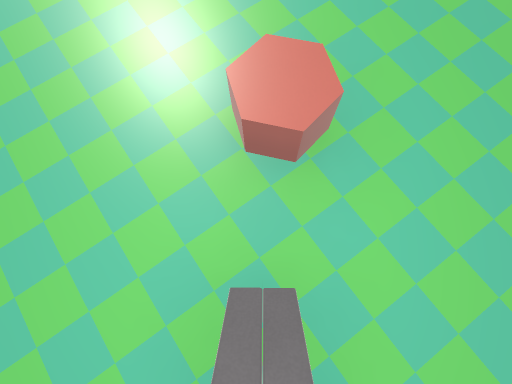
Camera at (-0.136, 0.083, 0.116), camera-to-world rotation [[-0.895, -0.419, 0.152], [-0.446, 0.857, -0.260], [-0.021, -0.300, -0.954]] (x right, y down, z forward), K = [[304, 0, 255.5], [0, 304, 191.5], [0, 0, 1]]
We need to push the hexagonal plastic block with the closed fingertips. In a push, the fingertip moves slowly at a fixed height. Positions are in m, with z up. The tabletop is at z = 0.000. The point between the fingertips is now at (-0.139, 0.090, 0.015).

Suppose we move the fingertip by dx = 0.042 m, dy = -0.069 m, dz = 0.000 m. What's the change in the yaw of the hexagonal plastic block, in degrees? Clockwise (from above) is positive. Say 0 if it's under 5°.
34
